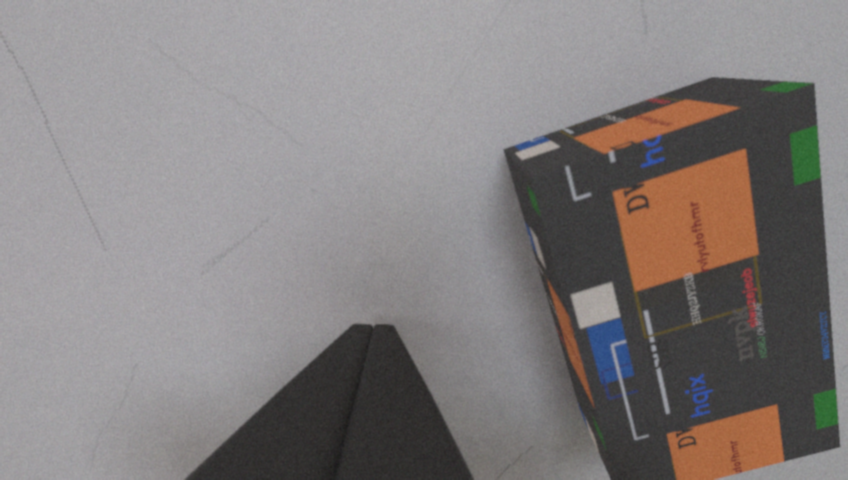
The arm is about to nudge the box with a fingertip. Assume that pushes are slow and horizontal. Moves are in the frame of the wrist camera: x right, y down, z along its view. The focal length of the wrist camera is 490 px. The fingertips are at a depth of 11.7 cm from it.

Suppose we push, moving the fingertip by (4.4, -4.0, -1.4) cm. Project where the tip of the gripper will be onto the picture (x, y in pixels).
(576, 158)

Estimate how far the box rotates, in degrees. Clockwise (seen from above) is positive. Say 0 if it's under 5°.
27

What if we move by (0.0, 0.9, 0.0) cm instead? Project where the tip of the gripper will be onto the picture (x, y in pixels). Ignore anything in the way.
(373, 370)

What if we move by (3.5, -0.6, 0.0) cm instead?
(518, 310)
